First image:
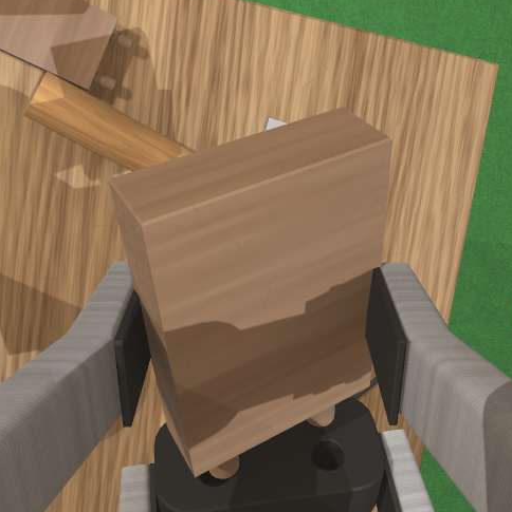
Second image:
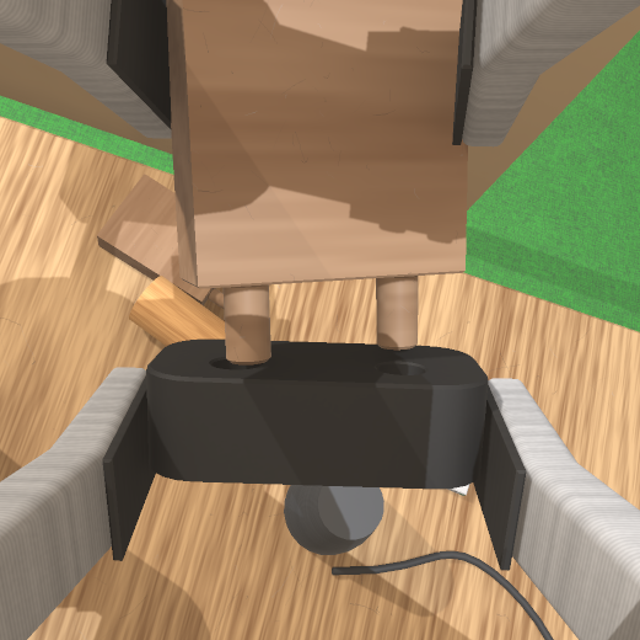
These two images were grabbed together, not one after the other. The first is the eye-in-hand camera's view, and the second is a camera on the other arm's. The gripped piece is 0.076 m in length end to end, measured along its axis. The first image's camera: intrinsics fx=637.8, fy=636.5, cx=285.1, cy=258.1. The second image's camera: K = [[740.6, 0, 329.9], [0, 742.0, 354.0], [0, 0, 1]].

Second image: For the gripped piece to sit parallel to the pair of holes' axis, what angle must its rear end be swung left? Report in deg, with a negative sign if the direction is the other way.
-3
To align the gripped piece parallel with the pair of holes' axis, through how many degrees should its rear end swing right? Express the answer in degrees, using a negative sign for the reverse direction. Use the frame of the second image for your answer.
+3
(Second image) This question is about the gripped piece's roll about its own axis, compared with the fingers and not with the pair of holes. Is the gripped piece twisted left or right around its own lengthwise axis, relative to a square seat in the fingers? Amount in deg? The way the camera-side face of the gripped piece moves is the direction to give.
29° right
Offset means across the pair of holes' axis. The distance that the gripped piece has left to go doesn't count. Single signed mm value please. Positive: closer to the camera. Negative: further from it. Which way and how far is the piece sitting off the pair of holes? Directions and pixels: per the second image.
-5.0
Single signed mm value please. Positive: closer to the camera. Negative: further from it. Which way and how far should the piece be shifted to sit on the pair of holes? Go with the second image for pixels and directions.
5.0
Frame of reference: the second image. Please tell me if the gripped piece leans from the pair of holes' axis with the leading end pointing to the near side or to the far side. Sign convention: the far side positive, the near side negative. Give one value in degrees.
-2
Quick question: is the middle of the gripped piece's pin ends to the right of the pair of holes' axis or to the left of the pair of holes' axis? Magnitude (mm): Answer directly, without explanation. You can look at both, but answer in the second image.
1.1 mm right
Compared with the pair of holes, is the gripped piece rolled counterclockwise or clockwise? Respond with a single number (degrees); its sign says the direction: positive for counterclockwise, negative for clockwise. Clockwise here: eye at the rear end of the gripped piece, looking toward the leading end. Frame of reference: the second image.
+21
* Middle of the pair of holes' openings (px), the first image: [272, 461]
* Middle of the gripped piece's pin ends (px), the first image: [273, 440]
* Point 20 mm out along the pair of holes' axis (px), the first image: [273, 409]
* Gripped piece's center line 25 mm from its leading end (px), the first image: [268, 370]
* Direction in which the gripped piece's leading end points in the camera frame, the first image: [0.03, 0.77, 0.64]
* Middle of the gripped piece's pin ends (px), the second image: [325, 353]
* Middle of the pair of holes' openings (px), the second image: [318, 365]
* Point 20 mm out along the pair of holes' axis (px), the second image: [322, 236]
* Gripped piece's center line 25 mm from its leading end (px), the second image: [322, 195]
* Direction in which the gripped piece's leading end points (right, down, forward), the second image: [0.02, 0.98, 0.20]
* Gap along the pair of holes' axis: 0.7 mm
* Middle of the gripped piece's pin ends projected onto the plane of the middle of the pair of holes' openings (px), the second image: [325, 357]
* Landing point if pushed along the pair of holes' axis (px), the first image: [273, 442]
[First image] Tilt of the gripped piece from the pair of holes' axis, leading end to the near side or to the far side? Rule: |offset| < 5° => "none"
none
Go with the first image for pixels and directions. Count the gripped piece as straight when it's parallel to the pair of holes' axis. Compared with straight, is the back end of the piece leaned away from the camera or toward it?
Away from the camera
